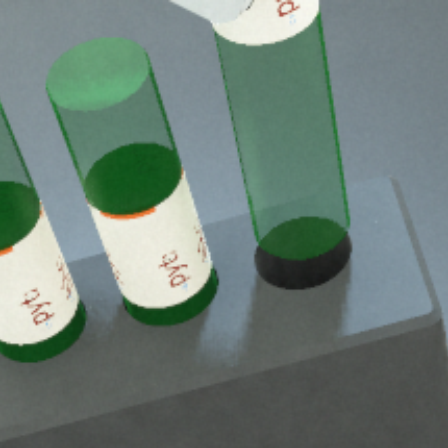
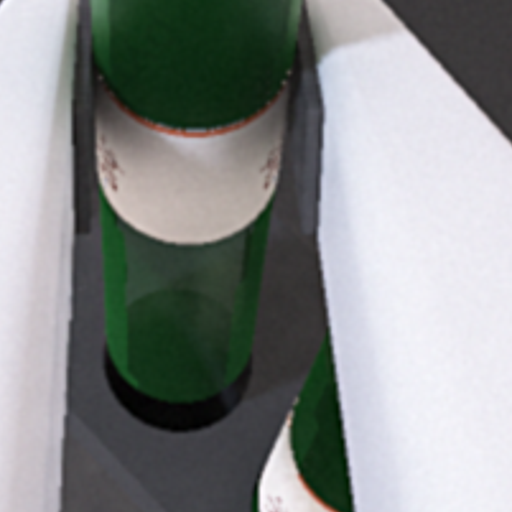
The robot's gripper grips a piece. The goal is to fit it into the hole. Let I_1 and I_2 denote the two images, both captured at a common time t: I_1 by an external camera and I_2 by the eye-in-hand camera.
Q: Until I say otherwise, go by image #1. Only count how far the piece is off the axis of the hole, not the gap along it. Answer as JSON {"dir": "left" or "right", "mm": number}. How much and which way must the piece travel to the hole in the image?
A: {"dir": "left", "mm": 1}
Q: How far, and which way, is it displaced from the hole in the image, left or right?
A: 1 mm right
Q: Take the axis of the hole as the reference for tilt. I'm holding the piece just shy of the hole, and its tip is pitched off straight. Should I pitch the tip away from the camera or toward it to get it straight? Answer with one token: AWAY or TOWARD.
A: AWAY
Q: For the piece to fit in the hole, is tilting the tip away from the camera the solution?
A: Yes
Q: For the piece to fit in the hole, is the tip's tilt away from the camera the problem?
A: No
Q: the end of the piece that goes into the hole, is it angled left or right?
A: left
